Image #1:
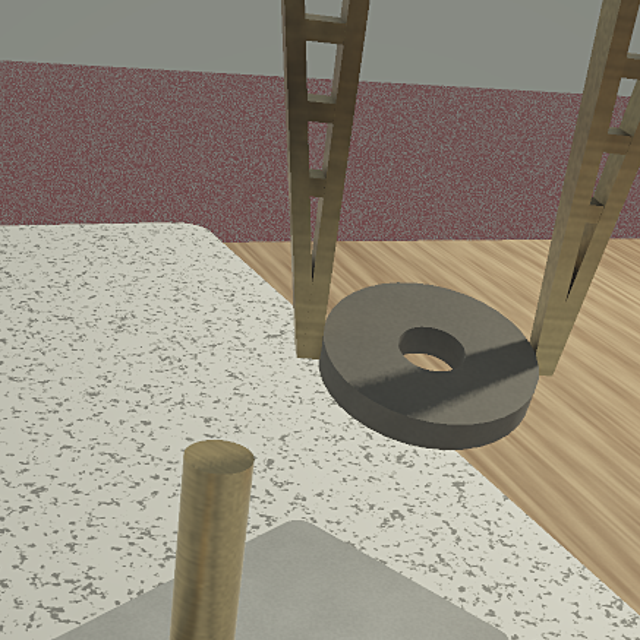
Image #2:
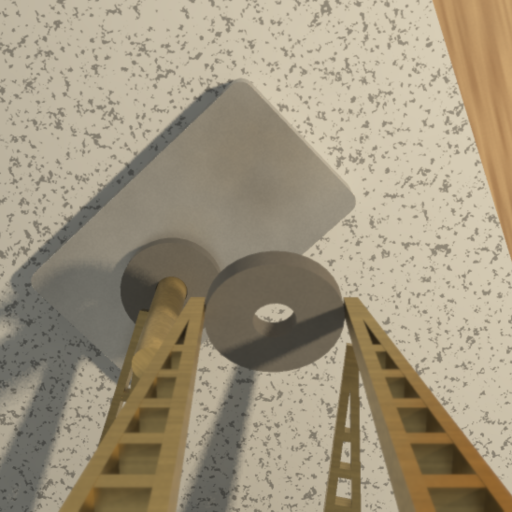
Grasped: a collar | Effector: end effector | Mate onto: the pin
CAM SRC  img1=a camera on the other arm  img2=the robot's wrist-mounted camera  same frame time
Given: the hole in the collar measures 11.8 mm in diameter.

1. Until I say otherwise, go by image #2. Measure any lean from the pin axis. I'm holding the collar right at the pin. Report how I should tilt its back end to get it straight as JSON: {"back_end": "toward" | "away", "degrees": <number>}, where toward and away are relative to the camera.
{"back_end": "toward", "degrees": 15.9}

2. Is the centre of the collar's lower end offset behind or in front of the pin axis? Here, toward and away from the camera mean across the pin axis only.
In front

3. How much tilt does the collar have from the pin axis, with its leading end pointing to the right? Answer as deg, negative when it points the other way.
-2.9

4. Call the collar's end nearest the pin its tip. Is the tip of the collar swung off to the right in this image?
No.
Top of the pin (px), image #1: (219, 456)
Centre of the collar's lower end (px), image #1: (424, 375)
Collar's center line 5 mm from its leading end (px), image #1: (430, 353)
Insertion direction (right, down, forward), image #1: [-0.13, 0.89, 0.45]
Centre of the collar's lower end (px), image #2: (273, 305)
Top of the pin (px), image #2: (150, 364)
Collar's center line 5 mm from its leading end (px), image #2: (274, 318)
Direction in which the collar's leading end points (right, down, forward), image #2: [-0.01, -0.47, 0.88]
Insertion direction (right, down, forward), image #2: [0.00, -0.20, 0.98]
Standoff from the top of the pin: 7 mm
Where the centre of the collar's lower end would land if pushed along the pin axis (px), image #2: (273, 295)
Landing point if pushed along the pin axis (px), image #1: (417, 409)

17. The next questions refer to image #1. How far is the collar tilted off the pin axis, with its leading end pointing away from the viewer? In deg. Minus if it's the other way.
15.8

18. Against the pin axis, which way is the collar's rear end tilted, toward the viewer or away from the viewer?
Toward

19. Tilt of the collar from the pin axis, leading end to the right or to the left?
Left

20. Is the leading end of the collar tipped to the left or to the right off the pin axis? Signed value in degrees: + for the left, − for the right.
3.5
